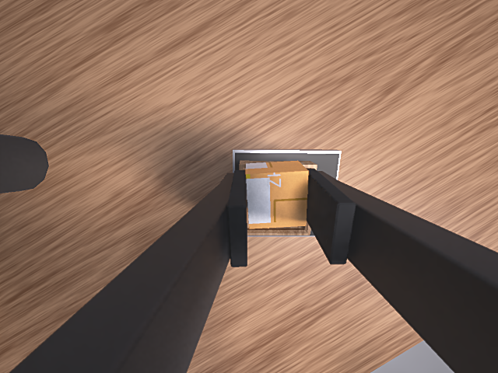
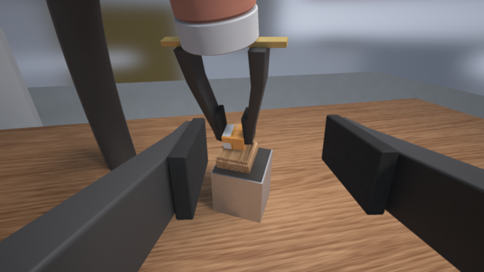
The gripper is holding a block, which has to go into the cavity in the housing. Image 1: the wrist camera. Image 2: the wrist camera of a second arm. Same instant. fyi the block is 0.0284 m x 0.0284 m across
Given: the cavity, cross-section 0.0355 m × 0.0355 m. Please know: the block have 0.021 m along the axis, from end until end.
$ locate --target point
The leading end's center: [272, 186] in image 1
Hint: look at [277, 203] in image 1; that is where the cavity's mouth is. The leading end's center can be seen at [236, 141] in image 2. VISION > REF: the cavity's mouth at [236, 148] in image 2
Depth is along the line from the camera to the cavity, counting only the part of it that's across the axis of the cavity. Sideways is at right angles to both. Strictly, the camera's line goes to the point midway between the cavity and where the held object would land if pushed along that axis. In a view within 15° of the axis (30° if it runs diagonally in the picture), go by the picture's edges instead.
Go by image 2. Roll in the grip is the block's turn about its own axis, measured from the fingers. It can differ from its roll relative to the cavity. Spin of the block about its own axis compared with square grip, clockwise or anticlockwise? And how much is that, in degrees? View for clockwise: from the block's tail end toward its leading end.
2° anticlockwise

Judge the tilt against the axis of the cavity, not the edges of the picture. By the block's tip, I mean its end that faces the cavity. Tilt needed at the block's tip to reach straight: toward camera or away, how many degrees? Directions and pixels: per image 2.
Toward, 3°

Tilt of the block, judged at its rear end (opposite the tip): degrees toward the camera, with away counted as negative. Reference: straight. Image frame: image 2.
3°

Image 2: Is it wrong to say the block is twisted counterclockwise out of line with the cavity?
No

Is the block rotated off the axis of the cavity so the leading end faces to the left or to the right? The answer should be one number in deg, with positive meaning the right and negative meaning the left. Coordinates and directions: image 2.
+2

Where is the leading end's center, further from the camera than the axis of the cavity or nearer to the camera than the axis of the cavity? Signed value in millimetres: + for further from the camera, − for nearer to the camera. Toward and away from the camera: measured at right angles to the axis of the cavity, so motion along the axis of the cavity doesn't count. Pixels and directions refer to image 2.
+11.8
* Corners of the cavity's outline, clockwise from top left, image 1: [247, 174], [310, 174], [305, 231], [247, 231]
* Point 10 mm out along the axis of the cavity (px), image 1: [280, 210]
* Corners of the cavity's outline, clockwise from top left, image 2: [229, 138], [253, 142], [245, 160], [219, 155]
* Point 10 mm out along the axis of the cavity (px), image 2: [236, 143]
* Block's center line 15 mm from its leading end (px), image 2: [235, 133]
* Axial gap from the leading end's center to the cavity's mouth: 2.0 mm
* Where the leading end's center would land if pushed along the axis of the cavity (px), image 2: [236, 142]
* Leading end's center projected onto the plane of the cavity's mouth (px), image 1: [271, 185]
